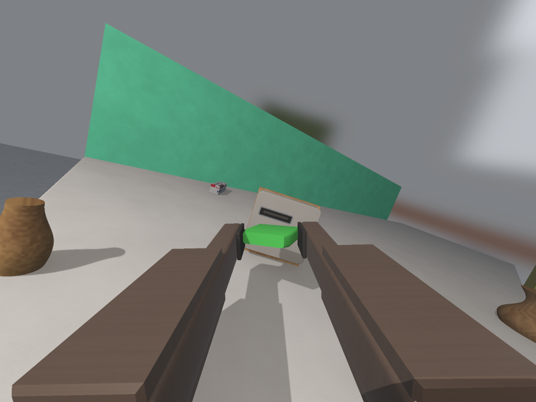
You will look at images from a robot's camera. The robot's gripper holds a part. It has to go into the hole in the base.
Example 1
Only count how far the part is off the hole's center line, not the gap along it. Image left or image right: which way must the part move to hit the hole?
Image left

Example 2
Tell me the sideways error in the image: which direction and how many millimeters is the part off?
Right, 2.9 mm
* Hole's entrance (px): (275, 215)
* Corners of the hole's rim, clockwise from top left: (261, 207), (292, 216), (289, 223), (259, 213)

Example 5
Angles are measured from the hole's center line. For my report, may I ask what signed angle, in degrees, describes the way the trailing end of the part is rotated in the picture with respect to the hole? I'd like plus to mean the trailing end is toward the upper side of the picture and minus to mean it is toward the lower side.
+5.6°

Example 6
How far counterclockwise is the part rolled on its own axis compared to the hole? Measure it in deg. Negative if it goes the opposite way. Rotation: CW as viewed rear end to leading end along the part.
19.3

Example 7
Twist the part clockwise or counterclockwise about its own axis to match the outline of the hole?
Clockwise
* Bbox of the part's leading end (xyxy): [263, 224, 299, 235]

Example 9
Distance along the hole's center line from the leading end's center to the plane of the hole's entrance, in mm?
Hard to tell from nearly end-on: about 24 to 44 mm. A side view would settle it.

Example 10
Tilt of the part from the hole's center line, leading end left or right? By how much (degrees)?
24.1° right

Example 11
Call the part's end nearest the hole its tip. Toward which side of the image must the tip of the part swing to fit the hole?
Left
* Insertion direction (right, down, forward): [0.00, -0.17, 0.99]

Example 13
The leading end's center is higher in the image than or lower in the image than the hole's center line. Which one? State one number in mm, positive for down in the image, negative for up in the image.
3.2

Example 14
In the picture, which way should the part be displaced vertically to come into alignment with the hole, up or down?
Up
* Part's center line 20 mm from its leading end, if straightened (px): (282, 238)
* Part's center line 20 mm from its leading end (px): (271, 234)
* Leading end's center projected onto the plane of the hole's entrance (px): (278, 218)
